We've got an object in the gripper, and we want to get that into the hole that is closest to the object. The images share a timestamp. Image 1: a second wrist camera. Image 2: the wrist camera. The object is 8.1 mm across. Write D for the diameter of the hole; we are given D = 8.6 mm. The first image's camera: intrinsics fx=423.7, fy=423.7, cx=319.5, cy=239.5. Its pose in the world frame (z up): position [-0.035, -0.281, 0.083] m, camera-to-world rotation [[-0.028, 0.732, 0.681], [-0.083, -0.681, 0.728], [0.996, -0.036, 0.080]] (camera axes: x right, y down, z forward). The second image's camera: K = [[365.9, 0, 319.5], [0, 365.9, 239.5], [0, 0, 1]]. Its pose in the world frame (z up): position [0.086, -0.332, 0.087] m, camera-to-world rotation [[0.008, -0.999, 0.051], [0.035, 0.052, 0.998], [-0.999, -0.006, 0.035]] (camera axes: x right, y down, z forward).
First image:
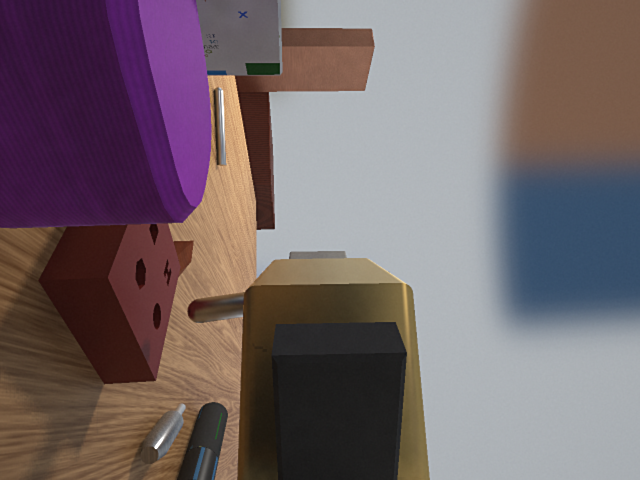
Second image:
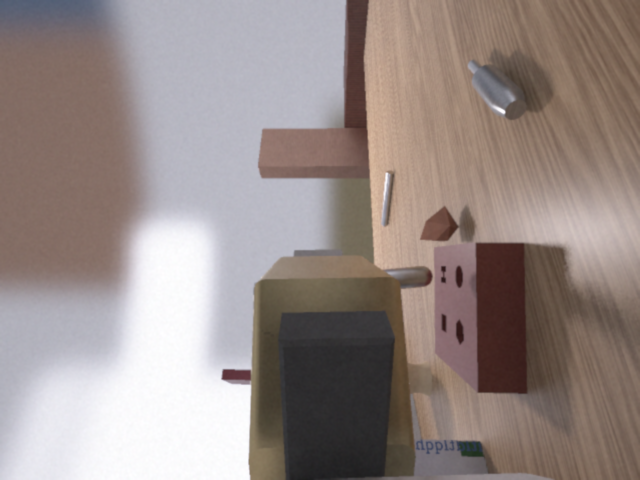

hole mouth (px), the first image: (157, 316)
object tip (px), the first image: (188, 312)
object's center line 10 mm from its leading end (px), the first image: (218, 308)
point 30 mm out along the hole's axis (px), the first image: (249, 311)
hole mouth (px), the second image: (459, 276)
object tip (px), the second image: (432, 275)
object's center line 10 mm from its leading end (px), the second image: (405, 277)
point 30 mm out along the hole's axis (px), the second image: (378, 275)
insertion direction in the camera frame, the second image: [1.00, 0.01, -0.04]
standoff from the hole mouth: 0.96 cm
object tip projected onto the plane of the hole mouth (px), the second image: (457, 275)
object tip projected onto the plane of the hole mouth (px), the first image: (158, 313)
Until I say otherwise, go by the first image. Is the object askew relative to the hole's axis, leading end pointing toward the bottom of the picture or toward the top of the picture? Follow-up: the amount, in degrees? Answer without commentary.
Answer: down, 5°
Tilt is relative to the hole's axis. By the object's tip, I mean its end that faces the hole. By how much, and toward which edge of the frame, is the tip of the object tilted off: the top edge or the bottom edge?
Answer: 5° toward the bottom edge
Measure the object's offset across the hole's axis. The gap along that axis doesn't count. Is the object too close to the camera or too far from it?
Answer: Too far
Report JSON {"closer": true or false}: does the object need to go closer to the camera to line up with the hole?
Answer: {"closer": true}
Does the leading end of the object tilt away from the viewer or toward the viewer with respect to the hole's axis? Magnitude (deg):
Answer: away, 4°
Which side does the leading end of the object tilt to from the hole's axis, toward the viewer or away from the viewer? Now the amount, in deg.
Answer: away, 4°
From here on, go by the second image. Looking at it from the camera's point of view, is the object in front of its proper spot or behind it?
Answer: behind
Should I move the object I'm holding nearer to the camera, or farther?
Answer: I should move it nearer.
